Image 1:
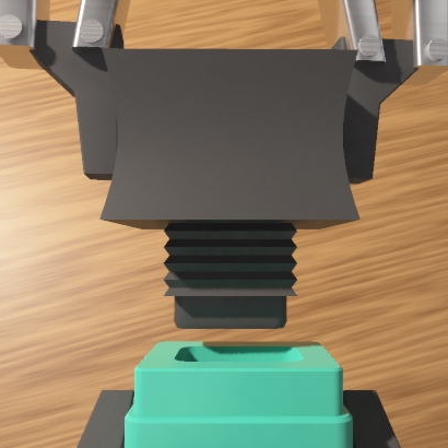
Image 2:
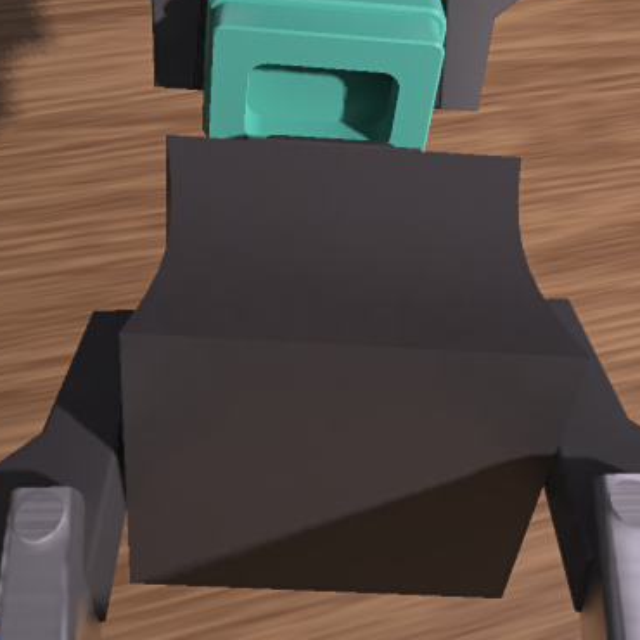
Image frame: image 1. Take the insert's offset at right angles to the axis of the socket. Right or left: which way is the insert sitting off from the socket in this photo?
left
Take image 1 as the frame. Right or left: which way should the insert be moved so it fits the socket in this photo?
right
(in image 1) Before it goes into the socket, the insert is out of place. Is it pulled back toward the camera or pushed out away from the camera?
Pushed out
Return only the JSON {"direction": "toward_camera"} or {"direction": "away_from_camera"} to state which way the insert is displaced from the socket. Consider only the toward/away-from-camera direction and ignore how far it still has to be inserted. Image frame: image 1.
{"direction": "away_from_camera"}
